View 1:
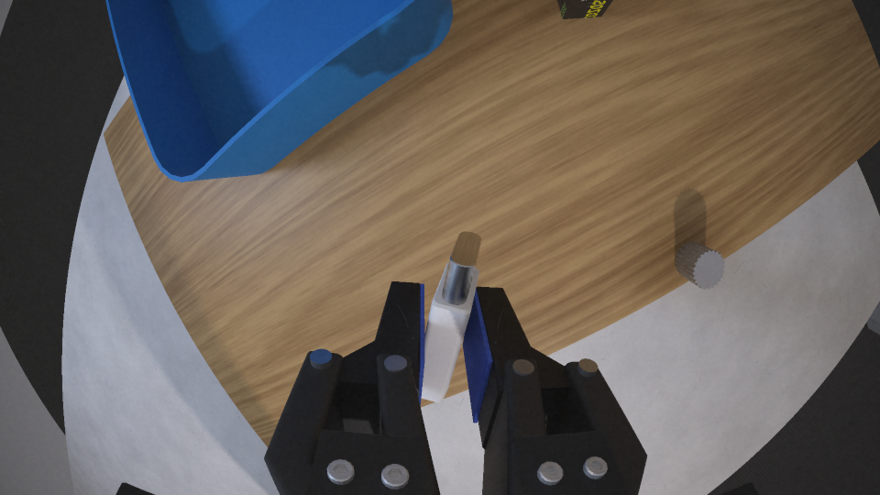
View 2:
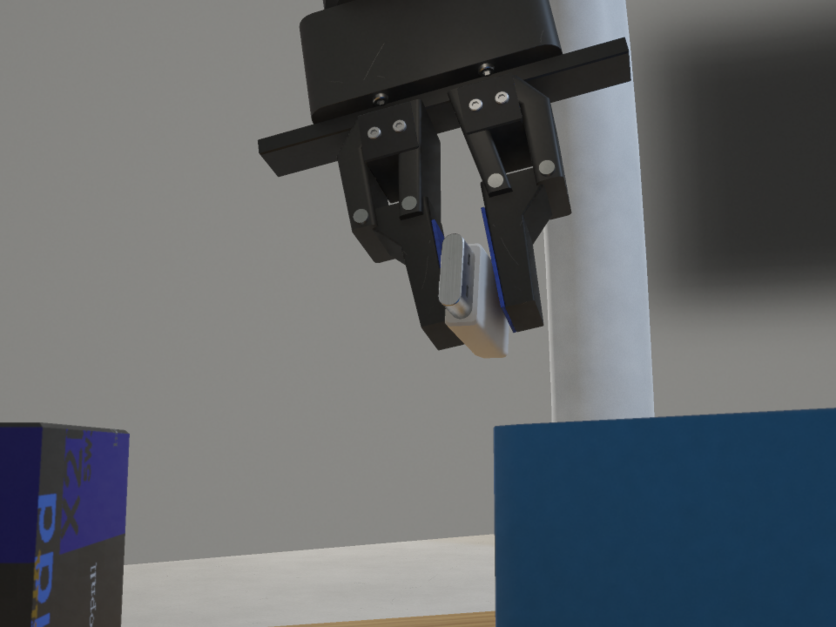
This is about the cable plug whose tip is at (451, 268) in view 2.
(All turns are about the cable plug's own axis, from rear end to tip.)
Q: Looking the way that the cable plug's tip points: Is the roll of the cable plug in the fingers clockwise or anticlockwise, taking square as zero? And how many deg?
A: anticlockwise, 13°
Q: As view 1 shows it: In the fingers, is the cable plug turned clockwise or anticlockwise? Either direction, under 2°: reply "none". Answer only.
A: clockwise
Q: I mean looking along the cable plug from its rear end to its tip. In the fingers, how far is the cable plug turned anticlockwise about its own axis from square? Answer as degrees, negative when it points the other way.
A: 13
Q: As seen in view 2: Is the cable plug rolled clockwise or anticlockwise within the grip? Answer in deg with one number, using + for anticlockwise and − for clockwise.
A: -13
